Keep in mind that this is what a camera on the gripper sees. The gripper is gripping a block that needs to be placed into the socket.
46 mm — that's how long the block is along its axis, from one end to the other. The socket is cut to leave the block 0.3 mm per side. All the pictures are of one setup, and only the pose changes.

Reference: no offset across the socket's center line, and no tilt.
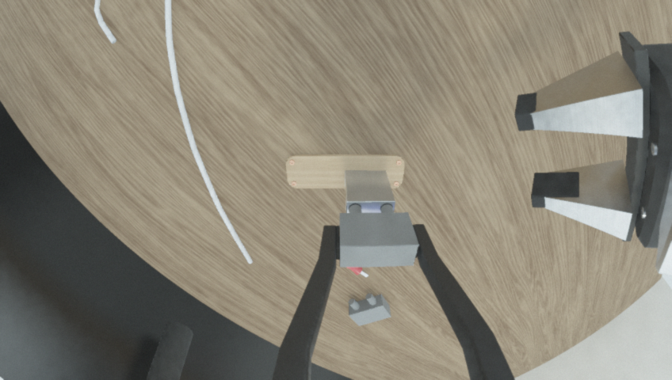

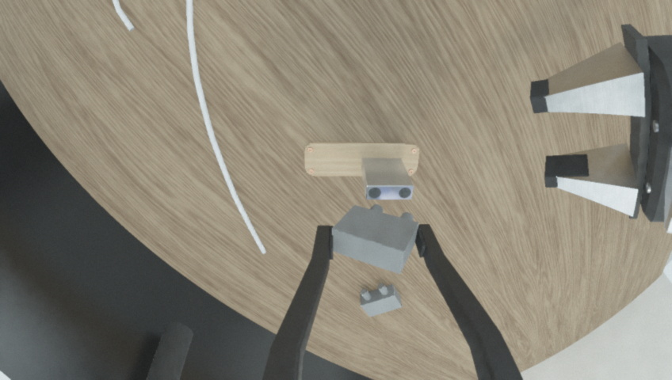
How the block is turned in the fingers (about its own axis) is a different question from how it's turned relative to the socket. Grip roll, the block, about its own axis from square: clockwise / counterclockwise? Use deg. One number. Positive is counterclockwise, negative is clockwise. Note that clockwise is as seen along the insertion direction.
0.2

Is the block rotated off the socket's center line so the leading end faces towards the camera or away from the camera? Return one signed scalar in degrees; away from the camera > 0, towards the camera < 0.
14.0

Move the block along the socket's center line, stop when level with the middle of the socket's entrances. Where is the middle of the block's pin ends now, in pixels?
(389, 202)

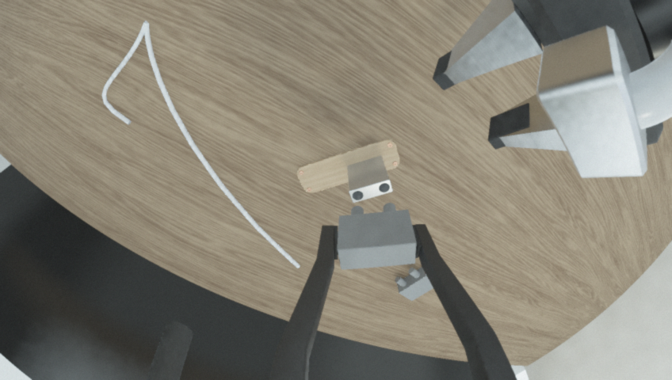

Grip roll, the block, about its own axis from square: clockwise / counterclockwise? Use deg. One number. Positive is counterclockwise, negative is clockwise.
8.4

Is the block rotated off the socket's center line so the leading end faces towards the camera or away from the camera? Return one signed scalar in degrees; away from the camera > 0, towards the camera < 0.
-0.3

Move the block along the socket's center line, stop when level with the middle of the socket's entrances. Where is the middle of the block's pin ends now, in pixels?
(368, 184)

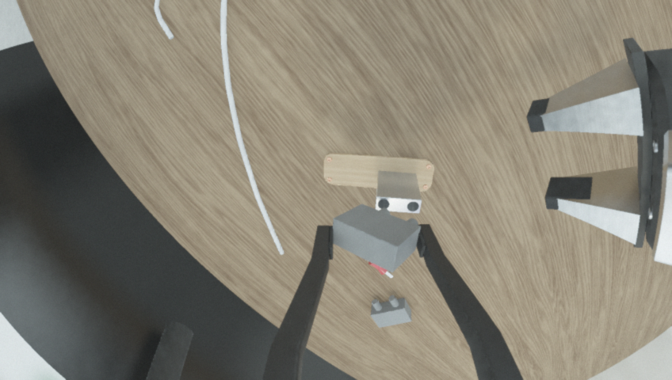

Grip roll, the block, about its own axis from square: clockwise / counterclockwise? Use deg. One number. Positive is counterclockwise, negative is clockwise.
-4.8

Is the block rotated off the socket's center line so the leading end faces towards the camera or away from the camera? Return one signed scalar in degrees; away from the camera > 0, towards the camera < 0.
14.9

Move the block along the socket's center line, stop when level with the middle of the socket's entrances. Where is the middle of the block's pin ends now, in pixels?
(398, 205)

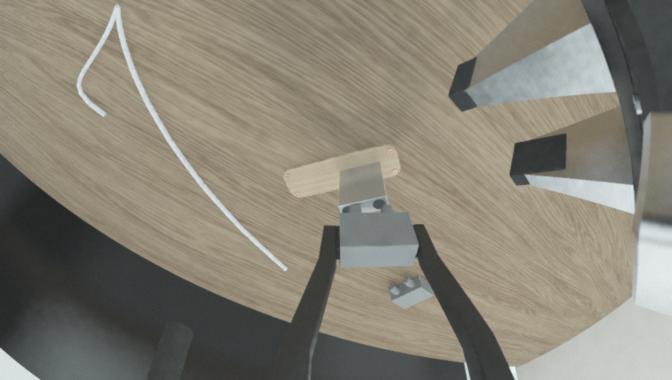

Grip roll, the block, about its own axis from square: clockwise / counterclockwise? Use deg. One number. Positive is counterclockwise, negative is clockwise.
0.0

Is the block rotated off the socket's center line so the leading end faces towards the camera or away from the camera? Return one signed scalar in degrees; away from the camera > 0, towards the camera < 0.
4.5

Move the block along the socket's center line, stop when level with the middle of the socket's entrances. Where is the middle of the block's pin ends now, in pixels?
(370, 208)

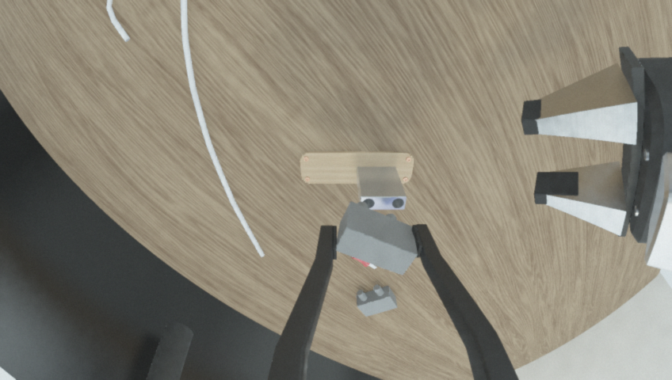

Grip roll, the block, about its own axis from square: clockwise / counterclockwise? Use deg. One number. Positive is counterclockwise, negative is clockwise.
-21.8

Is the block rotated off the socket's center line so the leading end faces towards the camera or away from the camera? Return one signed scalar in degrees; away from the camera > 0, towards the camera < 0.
9.9

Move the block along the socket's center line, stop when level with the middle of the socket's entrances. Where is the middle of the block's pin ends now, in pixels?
(374, 203)

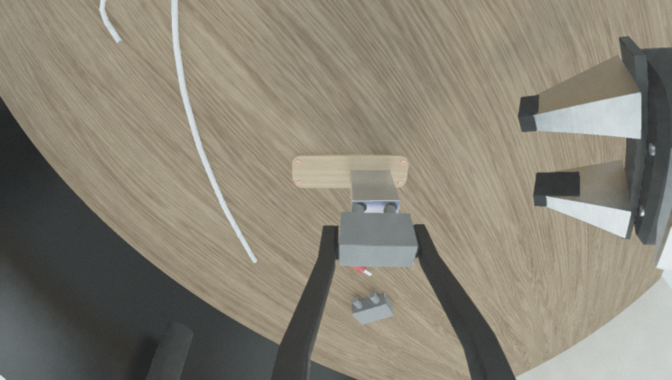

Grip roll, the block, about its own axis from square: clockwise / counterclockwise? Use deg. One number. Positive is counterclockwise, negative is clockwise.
0.0

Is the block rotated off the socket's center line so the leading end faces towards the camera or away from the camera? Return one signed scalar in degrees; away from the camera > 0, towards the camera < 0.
0.9

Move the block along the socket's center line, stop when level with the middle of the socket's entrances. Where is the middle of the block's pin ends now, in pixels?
(372, 206)

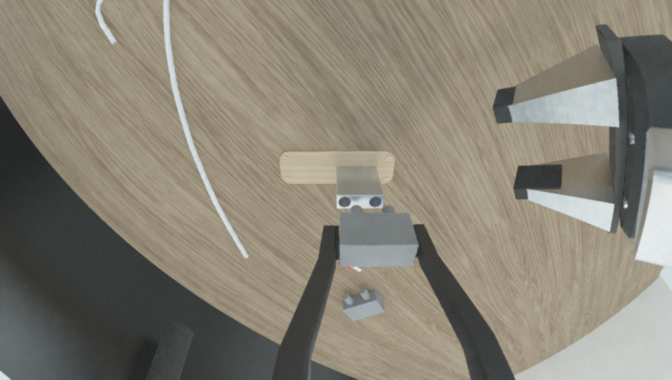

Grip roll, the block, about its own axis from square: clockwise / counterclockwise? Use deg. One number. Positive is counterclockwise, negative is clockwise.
0.0

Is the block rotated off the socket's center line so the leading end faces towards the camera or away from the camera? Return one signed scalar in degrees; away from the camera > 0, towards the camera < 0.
1.0

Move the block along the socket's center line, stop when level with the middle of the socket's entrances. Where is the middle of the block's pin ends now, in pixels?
(370, 202)
